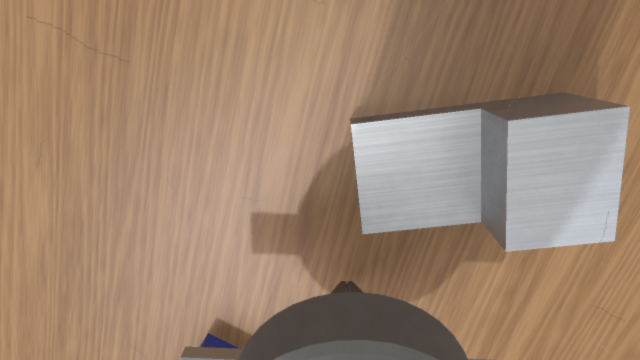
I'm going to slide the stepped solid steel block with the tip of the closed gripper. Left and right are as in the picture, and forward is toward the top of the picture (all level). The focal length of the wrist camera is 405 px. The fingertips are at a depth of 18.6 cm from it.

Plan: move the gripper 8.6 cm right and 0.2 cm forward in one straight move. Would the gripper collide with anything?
No

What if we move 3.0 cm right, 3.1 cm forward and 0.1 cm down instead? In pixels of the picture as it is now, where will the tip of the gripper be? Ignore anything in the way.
(416, 229)

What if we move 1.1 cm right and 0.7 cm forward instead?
(371, 276)

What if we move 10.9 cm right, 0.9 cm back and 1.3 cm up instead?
(600, 329)

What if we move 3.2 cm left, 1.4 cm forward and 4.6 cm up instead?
(257, 330)
